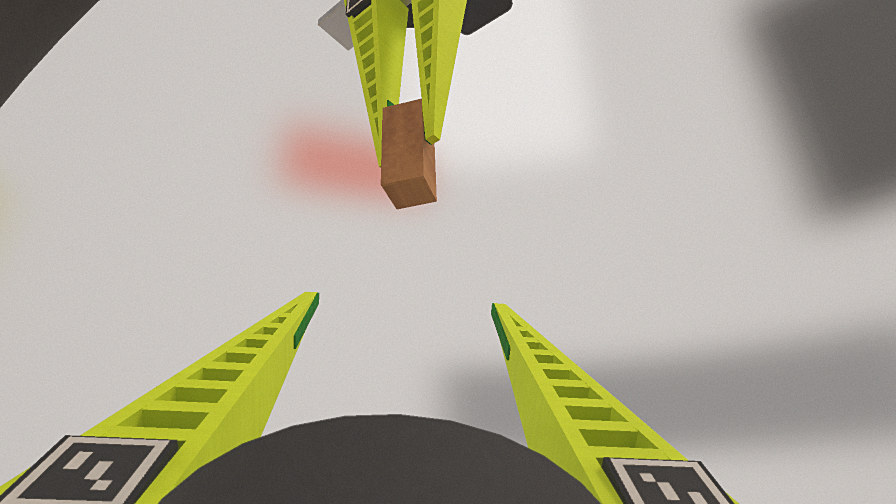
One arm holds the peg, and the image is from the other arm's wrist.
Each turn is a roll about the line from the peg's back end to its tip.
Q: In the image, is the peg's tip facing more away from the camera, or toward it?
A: Toward
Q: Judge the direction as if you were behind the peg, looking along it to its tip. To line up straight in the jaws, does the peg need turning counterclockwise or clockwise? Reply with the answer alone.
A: Clockwise
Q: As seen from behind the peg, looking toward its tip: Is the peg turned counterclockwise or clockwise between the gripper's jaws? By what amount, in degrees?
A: Counterclockwise, 22°
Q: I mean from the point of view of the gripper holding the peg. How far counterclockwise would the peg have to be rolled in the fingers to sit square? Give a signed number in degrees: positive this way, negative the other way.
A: -22
